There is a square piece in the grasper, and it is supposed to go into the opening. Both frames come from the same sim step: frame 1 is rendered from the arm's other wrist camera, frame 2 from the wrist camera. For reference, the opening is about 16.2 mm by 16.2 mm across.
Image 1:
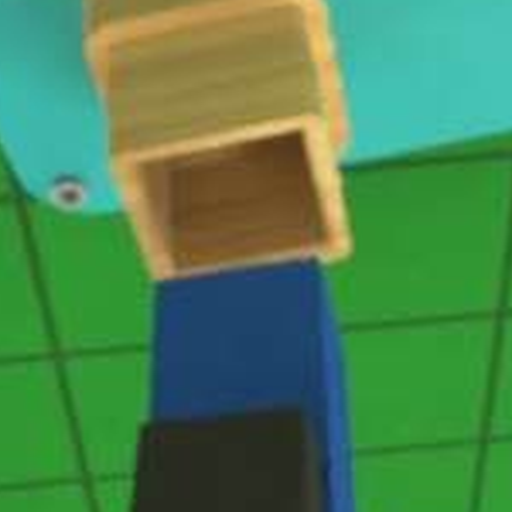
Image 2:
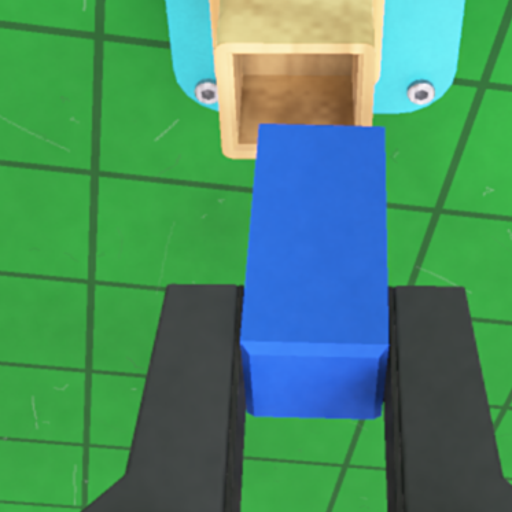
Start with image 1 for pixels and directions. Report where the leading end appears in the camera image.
(253, 313)

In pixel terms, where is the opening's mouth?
(235, 208)

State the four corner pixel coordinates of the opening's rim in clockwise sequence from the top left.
(133, 168), (302, 132), (330, 246), (174, 277)

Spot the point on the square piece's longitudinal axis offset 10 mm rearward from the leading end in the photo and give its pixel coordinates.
(254, 397)

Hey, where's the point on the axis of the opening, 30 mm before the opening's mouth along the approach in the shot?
(262, 464)

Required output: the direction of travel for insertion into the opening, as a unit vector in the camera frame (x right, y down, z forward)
[-0.09, -0.76, 0.64]

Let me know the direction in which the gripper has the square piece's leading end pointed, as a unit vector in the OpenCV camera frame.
[-0.02, -0.75, 0.66]

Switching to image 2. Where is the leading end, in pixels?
(321, 160)

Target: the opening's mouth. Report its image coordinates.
(295, 103)

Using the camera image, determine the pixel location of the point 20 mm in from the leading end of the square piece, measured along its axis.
(317, 293)

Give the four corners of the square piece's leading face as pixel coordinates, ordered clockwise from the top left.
(267, 123), (376, 126), (371, 194), (270, 192)

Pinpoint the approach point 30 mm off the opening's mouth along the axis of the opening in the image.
(293, 282)

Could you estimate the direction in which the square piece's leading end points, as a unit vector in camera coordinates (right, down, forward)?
[0.02, -0.75, 0.66]

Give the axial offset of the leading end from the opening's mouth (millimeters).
10.7

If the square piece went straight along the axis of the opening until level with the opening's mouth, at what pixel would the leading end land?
(321, 103)

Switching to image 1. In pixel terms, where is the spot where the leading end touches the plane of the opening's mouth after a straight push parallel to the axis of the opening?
(244, 231)

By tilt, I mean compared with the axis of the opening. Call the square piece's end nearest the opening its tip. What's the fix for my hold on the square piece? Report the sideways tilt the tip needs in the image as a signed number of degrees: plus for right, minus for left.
-4°

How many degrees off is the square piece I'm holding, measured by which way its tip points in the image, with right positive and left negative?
4°

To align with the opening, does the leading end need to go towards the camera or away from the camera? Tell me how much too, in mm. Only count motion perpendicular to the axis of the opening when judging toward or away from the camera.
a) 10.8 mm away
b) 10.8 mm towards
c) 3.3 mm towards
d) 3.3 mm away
c

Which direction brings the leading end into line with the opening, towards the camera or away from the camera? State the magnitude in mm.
3.3 mm towards

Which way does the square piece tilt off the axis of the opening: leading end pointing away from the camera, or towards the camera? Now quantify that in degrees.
1° away

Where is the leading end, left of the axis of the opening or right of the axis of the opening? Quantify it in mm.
0.6 mm right

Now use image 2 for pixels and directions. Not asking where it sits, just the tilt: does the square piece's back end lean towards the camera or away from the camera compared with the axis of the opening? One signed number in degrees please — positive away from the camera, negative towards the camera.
4

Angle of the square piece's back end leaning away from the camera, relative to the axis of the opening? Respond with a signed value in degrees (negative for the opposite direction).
4
